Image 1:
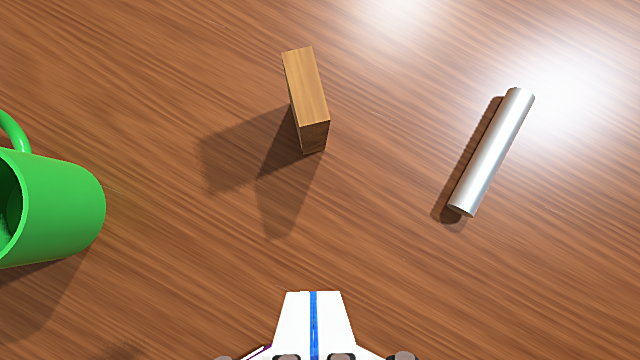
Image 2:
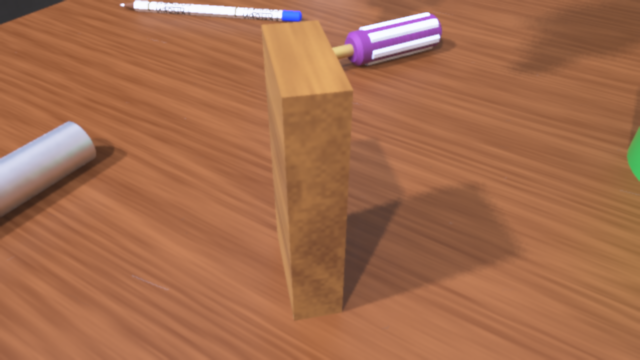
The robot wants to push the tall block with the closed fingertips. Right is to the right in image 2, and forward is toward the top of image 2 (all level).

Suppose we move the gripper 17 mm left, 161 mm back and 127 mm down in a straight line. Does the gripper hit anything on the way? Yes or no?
Yes
